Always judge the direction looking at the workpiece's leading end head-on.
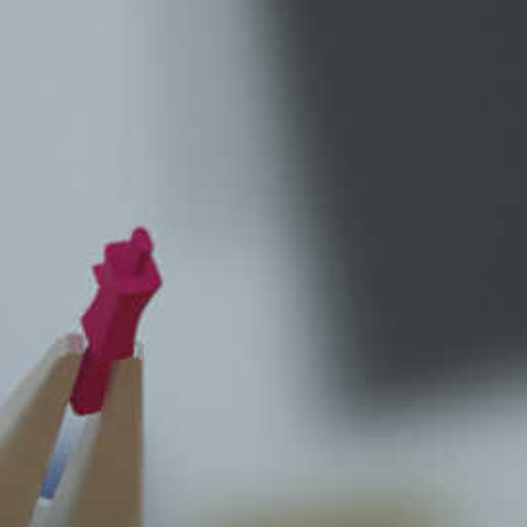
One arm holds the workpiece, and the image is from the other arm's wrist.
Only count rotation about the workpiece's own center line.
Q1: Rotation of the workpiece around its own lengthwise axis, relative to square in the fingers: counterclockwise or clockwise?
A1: counterclockwise

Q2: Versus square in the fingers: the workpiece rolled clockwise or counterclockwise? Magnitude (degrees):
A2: counterclockwise, 17°

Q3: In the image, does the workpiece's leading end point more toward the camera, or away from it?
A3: toward
